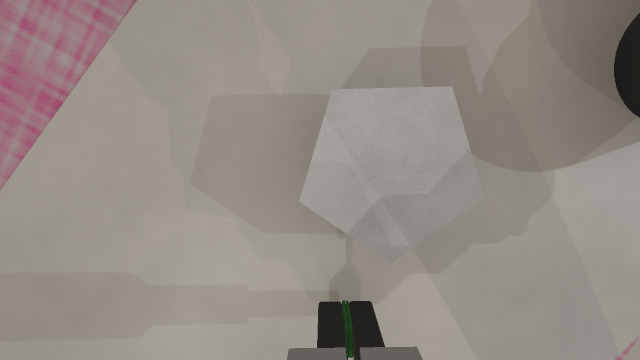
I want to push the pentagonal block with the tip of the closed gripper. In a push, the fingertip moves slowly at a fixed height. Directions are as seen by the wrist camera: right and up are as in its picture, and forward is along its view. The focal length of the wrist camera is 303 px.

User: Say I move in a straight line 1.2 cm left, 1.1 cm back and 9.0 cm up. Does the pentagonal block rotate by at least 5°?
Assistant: Yes
